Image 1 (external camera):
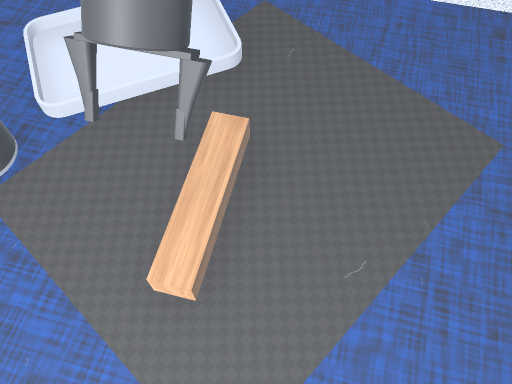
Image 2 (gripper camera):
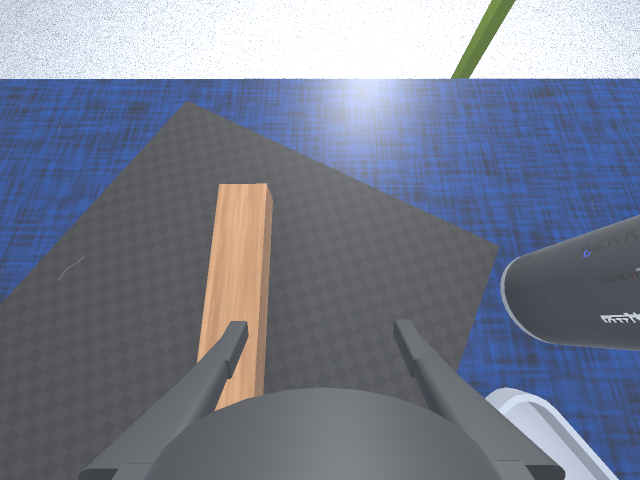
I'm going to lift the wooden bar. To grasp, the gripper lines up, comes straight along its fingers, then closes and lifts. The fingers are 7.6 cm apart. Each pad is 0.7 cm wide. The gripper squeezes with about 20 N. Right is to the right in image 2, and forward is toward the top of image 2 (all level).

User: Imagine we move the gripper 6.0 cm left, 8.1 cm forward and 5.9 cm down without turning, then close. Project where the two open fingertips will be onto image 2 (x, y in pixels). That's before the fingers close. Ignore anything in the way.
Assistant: (204, 226) and (295, 225)

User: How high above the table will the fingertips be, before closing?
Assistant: 1.8 cm

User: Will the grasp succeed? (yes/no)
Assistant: yes

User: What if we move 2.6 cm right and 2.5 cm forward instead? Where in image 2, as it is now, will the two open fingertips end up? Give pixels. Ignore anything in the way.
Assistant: (298, 281) and (435, 280)

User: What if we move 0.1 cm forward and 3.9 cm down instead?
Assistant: (263, 325) and (376, 325)

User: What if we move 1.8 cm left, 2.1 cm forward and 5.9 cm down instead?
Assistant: (248, 298) and (346, 297)

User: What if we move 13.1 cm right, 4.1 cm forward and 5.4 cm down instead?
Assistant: (441, 272) and (539, 271)

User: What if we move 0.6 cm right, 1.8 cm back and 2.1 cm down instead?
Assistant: (264, 361) and (396, 360)

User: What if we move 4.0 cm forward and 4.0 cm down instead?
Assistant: (267, 269) and (373, 268)

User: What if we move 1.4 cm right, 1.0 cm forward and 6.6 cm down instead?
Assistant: (289, 314) and (387, 313)

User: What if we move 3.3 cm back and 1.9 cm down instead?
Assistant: (252, 392) and (389, 390)
